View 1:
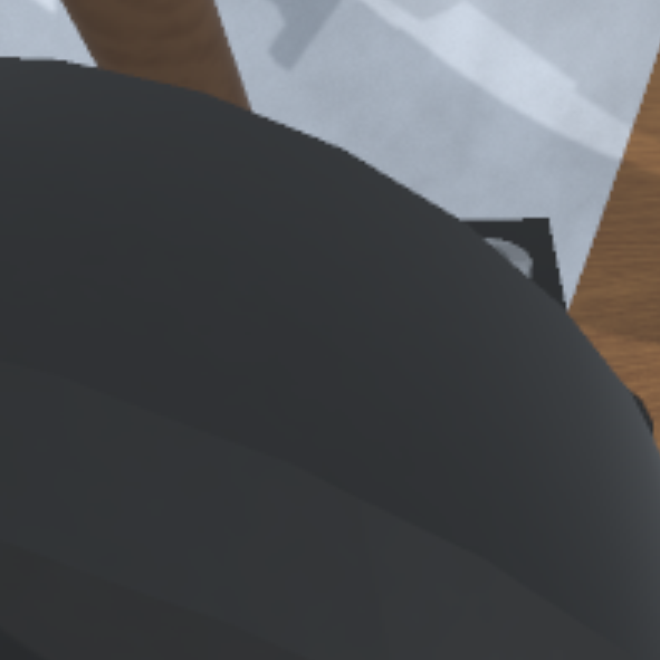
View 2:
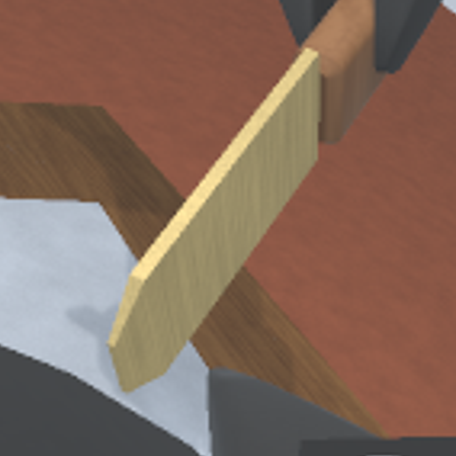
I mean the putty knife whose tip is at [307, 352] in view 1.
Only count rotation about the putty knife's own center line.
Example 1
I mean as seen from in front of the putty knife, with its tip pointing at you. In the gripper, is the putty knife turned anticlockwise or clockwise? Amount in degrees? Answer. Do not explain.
clockwise, 20°

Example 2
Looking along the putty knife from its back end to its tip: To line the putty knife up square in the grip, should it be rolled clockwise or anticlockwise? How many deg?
clockwise, 20°
